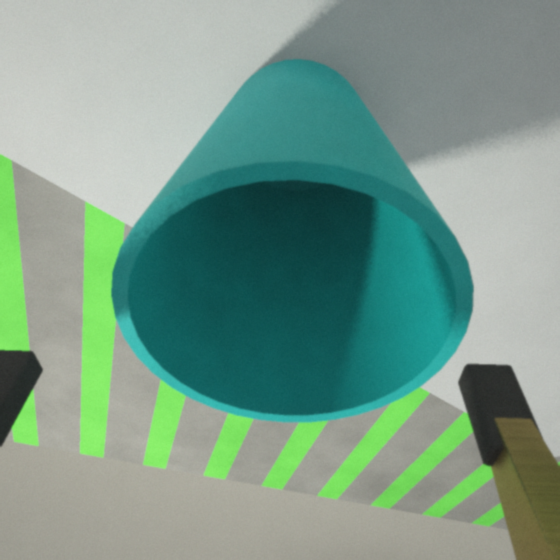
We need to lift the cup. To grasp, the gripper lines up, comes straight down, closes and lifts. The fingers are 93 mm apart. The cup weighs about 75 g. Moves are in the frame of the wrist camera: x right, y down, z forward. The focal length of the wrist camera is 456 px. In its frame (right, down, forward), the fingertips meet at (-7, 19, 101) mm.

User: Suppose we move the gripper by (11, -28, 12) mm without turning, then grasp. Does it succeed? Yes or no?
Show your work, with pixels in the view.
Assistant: Open fingertips: (107, 241) and (483, 249)
Their height above the table: 85 mm
Way in: clear.
The fingers overlap it by 21 mm from their tips.
Width at the pads: 76 mm
Once gripped, the pads press on it about 5° from head-on.
Weight: about 75 g
Center of mass: (293, 197), 7 mm horizontally from the middle of where it's gripped
The pads can hold that.
Answer: Yes

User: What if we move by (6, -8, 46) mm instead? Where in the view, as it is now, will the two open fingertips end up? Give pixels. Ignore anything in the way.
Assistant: (133, 310) and (421, 318)

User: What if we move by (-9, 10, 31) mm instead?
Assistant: (66, 377) and (386, 387)

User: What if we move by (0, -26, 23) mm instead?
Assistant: (83, 249) and (426, 257)

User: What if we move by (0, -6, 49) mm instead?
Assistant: (118, 315) and (400, 322)

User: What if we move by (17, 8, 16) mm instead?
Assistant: (136, 380) and (500, 391)
